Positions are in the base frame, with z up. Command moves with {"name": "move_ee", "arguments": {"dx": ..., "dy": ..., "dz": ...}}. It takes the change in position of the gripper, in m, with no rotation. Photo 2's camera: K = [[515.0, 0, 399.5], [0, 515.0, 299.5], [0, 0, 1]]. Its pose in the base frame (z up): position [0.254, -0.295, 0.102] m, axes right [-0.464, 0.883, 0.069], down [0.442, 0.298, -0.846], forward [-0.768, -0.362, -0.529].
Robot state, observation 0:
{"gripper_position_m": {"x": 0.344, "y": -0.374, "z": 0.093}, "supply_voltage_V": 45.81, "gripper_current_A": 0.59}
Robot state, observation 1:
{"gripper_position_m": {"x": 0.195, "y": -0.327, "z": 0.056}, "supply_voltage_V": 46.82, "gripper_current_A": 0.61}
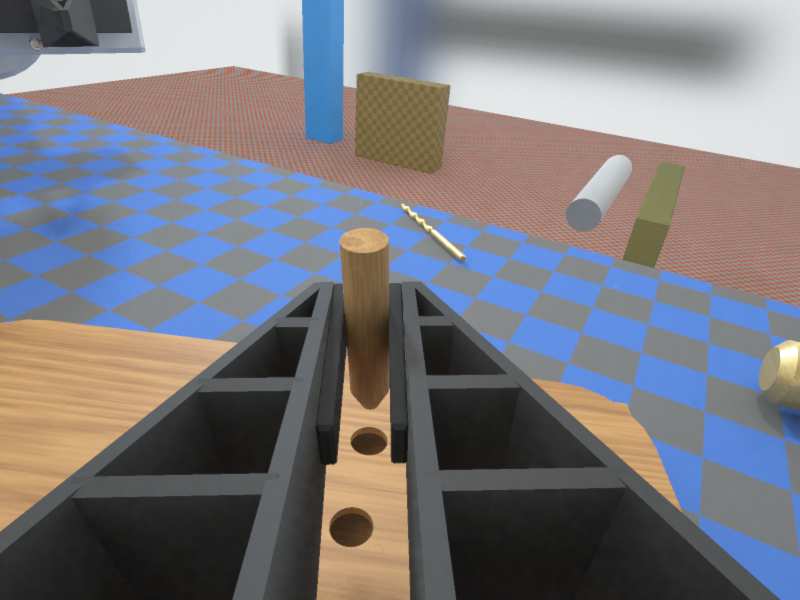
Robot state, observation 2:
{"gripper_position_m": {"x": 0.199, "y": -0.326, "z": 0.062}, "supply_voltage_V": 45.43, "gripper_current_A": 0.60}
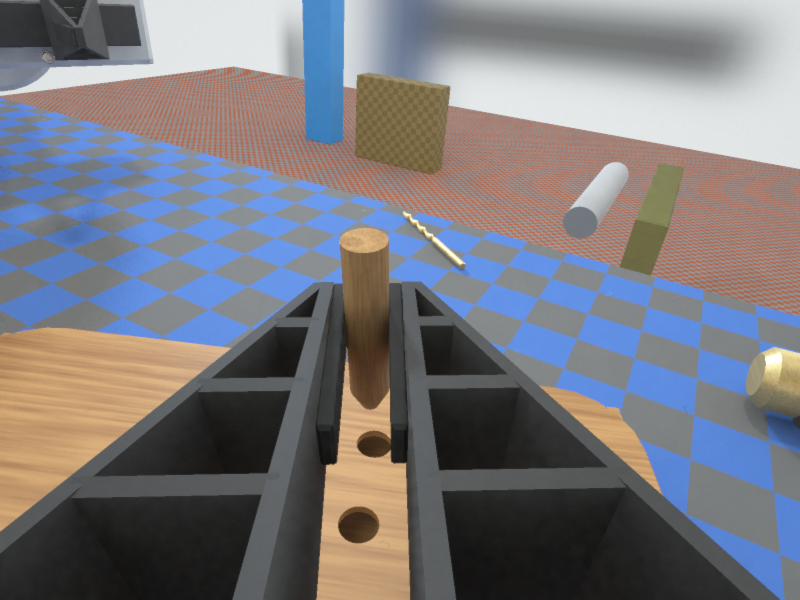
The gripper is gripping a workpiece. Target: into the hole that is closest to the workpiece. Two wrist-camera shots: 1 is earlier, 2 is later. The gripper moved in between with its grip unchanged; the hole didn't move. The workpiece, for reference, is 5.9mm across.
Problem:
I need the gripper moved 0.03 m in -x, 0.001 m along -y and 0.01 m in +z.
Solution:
{"name": "move_ee", "arguments": {"dx": -0.030, "dy": -0.001, "dz": 0.010}}

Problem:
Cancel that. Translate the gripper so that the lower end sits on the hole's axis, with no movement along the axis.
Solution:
{"name": "move_ee", "arguments": {"dx": -0.002, "dy": -0.002, "dz": 0.000}}

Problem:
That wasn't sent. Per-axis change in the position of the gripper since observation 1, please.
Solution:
{"x": 0.004, "y": 0.001, "z": 0.006}
